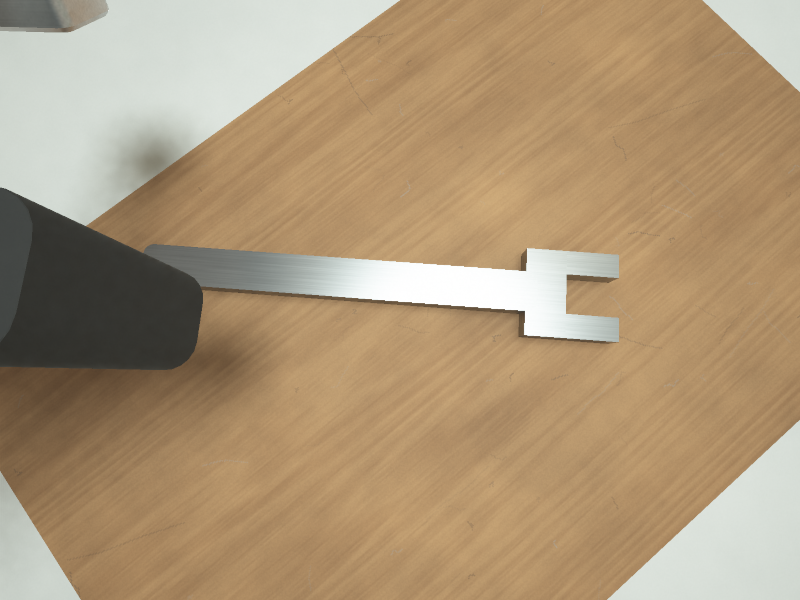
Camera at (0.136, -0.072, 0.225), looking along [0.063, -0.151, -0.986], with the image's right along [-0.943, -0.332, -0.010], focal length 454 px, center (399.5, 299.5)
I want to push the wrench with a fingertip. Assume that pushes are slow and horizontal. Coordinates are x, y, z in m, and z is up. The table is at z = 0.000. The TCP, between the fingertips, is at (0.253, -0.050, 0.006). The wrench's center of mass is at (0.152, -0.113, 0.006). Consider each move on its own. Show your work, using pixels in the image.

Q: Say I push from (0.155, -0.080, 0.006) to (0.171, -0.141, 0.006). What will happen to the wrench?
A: Center of mass: (399, 283)
Path: (372, 345) to (383, 220)
Looking along the push, its line passes 0.011 m left of the center of mass.
Pushing on the left turns it clockwise.
Answer: It slides, and turns clockwise by about 20° (seen from above).

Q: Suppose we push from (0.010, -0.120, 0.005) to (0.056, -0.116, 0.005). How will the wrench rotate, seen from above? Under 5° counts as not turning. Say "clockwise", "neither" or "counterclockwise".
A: Center of mass: (399, 283)
Path: (688, 367) to (590, 342)
Looking along the push, its line passes 0.006 m left of the center of mass.
The fingertip meets that side 35° from head-on, so it slides along it, and the force ends up near the center of mass.
Answer: neither

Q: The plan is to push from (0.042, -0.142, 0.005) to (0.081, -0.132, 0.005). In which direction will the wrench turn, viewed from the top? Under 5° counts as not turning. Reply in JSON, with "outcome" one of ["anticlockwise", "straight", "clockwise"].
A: Center of mass: (399, 283)
Path: (632, 301) to (549, 295)
The line of the push goes through the center of mass.
That leaves almost no lever to turn it.
Answer: {"outcome": "straight"}

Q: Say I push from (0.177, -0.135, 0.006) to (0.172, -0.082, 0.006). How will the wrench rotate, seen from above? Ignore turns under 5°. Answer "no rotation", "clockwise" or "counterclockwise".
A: Center of mass: (399, 283)
Path: (367, 227) to (340, 329)
Looking along the push, its line passes 0.023 m right of the center of mass.
Pushing on the right turns it counterclockwise.
Answer: counterclockwise
